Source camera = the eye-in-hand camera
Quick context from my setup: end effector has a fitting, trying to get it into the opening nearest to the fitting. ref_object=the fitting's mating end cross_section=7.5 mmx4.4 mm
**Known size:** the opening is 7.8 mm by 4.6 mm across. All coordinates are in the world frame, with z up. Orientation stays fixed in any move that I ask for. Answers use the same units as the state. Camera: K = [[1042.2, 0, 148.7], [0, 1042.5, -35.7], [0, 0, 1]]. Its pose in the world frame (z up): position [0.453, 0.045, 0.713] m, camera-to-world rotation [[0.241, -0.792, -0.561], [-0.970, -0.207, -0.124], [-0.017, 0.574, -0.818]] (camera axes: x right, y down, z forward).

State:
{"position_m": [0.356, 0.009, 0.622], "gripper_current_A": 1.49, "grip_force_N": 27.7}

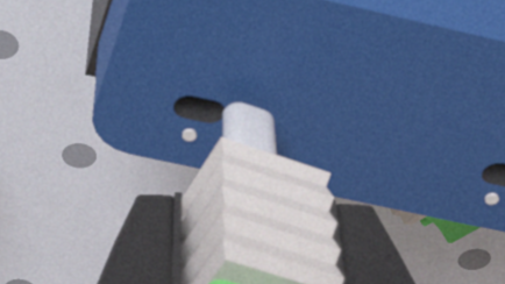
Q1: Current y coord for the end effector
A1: 0.009 m
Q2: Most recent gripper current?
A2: 1.49 A
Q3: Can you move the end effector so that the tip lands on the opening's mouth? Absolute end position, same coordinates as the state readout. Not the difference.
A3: [0.353, 0.015, 0.619]
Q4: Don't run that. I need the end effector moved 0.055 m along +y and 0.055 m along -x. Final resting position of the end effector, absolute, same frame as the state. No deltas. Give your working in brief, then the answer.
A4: Now at [0.356, 0.009, 0.622]
Move by [-0.055, 0.055, 0.000]
x: 0.356 - 0.055 = 0.301
y: 0.009 + 0.055 = 0.064
z: 0.622 + 0.000 = 0.622
Answer: [0.301, 0.064, 0.622]
